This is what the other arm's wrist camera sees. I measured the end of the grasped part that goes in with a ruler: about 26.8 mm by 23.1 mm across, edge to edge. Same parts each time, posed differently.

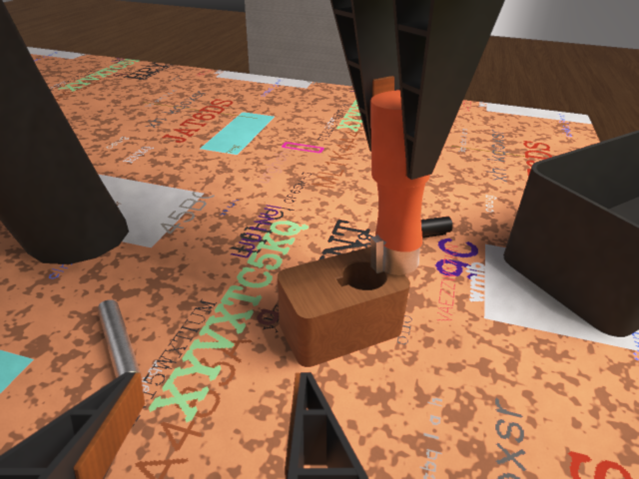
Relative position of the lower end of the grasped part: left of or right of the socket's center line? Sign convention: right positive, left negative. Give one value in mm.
17.0

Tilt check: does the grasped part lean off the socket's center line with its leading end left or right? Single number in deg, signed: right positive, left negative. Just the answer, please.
5
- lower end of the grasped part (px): (397, 263)

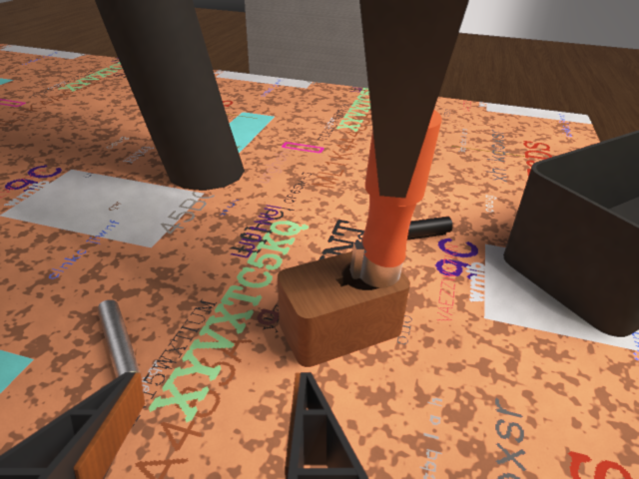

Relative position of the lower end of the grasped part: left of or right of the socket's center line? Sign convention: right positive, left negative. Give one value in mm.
7.3

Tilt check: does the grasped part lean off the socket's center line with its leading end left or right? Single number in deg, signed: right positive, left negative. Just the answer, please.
-3
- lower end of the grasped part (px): (378, 273)

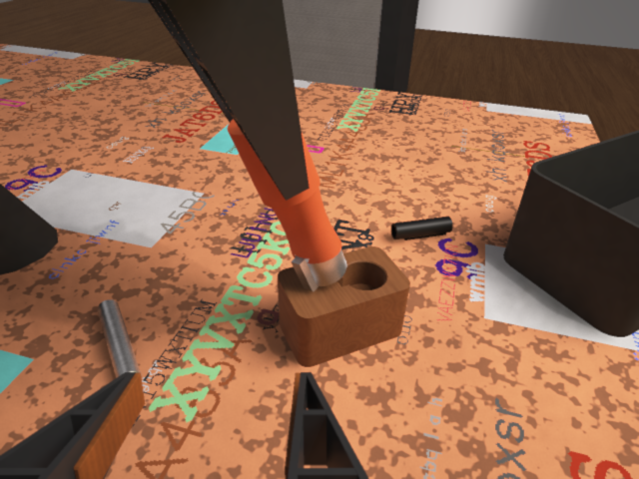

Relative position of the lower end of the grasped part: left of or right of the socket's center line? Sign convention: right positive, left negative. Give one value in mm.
-20.4

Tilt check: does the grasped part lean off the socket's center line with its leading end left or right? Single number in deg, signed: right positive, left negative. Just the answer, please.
19
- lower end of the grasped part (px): (326, 271)
